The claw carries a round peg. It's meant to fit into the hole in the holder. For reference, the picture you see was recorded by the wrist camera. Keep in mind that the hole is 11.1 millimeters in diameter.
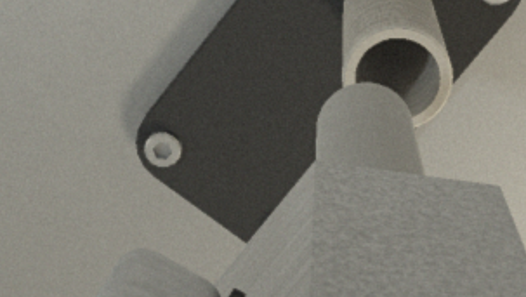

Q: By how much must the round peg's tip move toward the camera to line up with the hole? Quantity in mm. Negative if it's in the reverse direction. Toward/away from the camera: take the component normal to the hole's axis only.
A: -0.9
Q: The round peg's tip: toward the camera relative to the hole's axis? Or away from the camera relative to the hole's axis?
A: toward
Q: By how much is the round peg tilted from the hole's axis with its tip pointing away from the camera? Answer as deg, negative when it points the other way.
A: 2
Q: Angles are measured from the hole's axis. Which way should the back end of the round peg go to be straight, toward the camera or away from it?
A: Away from the camera, by 2°.
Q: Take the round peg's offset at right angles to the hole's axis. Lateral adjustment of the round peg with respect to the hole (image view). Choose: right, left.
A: Right
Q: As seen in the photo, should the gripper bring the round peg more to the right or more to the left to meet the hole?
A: It should bring it more to the right.
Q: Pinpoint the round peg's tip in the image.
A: x=365, y=129
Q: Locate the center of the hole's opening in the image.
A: x=397, y=79
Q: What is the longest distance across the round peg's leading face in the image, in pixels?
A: 97
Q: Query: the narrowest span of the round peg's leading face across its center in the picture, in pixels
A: 92
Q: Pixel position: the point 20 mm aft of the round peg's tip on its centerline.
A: x=371, y=200
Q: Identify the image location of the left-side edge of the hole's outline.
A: x=354, y=82
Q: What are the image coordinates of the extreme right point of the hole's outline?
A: x=440, y=75
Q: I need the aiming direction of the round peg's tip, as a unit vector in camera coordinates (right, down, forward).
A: [0.00, -0.17, 0.99]
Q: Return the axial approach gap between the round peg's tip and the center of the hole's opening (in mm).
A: 18.9
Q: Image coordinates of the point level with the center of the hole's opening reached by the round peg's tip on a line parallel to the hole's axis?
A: x=362, y=75
